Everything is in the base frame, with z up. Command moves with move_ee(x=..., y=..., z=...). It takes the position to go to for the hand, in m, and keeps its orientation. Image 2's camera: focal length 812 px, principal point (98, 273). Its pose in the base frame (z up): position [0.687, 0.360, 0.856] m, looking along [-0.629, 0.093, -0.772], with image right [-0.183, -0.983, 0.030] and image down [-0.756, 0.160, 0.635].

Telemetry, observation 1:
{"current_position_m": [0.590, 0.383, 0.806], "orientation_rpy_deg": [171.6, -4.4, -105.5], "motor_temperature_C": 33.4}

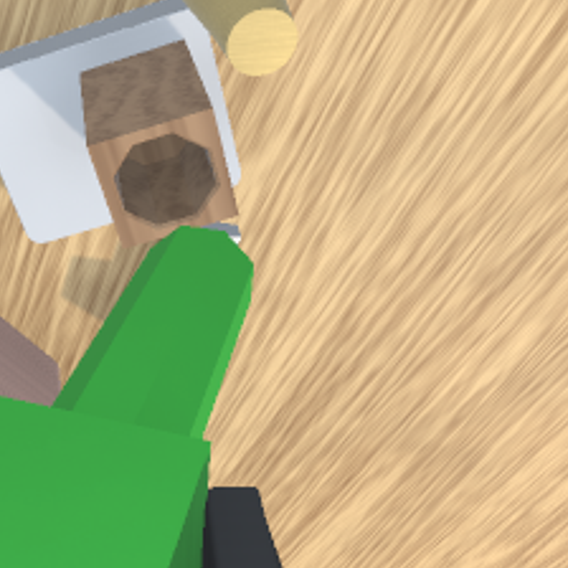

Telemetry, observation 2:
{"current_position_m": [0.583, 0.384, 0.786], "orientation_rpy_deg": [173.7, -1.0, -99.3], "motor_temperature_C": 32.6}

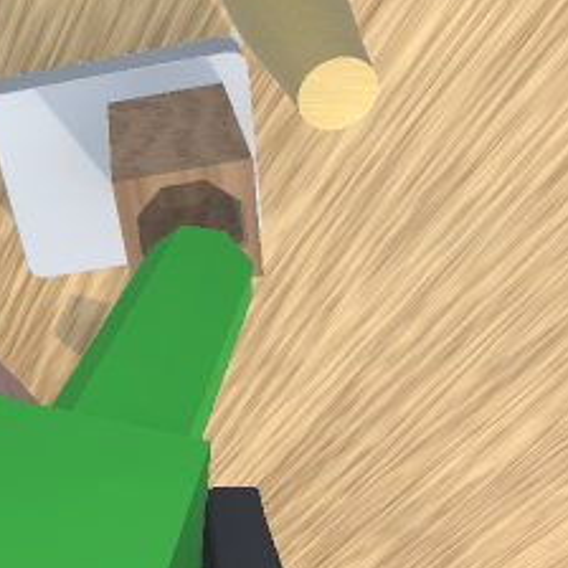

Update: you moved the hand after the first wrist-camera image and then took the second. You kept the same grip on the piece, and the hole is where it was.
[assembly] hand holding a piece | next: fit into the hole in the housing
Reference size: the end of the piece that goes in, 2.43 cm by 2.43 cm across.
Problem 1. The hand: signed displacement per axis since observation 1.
[-0.007, 0.001, -0.020]

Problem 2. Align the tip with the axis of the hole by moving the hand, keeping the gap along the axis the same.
move_ee(x=0.580, y=0.384, z=0.786)

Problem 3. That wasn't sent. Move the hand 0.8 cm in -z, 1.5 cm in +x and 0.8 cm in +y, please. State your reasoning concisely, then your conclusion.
Now at [0.583, 0.384, 0.786]
Move by [0.015, 0.008, -0.008]
x: 0.583 + 0.015 = 0.598
y: 0.384 + 0.008 = 0.392
z: 0.786 - 0.008 = 0.778
=> move_ee(x=0.598, y=0.392, z=0.778)

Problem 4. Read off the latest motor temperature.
32.6 C
